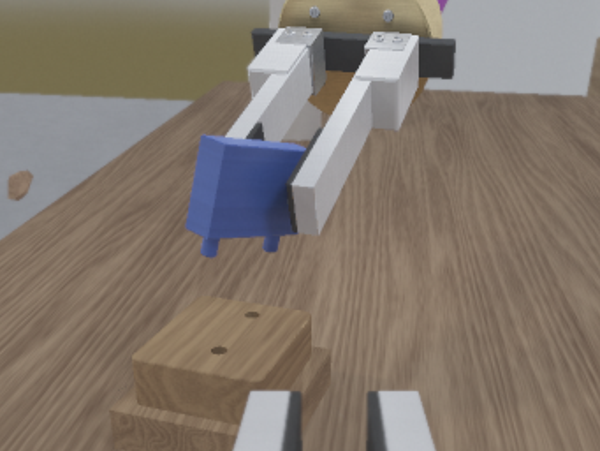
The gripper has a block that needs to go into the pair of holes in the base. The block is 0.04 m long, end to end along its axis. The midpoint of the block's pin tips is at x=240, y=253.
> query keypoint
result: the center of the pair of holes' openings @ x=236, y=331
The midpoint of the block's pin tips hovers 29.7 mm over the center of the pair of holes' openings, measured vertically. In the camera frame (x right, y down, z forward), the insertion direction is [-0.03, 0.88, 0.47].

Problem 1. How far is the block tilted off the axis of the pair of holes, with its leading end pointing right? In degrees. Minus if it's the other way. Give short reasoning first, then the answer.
Leading end at x=240, y=253
30 mm back along its center line: x=256, y=171
If it were straight, that would be at x=237, y=170
The difference has a component of 19.7 px right
At about 2.92 px/mm, that's 19.7 / 2.92 = 6.7 mm
Its top leans asin(6.7 / 30) = 13° that way, so its leading end points left
Answer: -13

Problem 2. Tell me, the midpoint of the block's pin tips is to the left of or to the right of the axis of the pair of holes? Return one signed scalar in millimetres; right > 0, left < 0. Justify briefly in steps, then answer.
Leading end at x=240, y=253, pair of holes at x=236, y=331
Gap along the axis ≈ 29.7 mm
Pushed straight in, it lands at x=243, y=326
Its miss has a component of 6.8 px right
Scale that way ≈ 2.67 px/mm
Offset = 6.8 / 2.67 = 2.5 mm
Answer: 2.5

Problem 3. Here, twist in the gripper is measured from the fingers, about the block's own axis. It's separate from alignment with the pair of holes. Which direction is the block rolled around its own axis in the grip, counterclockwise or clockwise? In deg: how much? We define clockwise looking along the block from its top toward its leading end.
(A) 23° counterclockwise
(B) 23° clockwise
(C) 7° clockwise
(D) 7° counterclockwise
B

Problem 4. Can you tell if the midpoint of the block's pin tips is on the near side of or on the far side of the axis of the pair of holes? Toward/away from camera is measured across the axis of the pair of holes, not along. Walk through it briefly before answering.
Leading end at x=240, y=253, pair of holes at x=236, y=331
Gap along the axis ≈ 29.7 mm
Pushed straight in, it lands at x=243, y=326
Its miss has a component of 5.1 px to the far side
Scale that way ≈ 1.21 px/mm
Offset = 5.1 / 1.21 = 4.2 mm
Answer: Far side

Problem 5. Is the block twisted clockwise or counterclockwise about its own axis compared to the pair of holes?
Clockwise

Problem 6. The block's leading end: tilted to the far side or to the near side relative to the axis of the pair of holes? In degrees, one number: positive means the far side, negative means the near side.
-4

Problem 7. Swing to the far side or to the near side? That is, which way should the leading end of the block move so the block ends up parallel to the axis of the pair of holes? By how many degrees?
Far side, 4°
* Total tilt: 14°
